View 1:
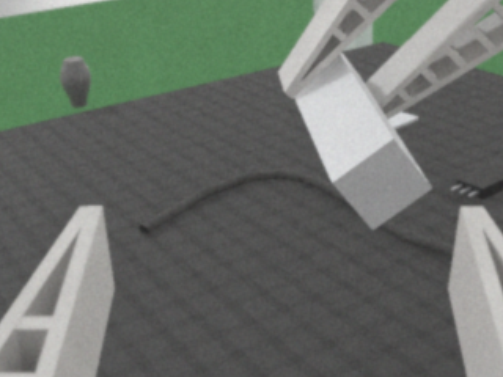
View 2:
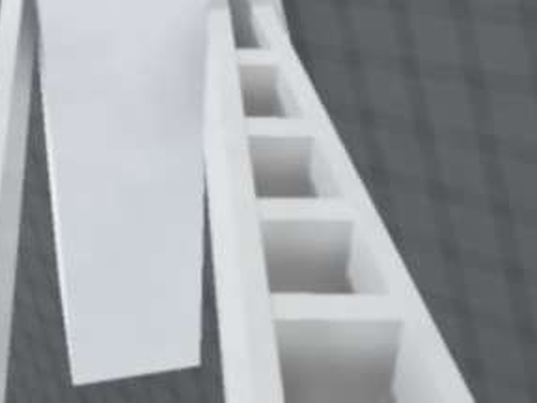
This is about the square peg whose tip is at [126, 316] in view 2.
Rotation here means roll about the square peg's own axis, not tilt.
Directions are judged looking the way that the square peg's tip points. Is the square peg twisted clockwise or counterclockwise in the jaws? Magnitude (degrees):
Counterclockwise, 9°

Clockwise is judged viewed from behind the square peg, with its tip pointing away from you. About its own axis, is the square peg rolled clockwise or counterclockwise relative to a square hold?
Counterclockwise

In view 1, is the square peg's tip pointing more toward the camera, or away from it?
Toward

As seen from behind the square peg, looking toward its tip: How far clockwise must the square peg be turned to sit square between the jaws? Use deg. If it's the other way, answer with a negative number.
9
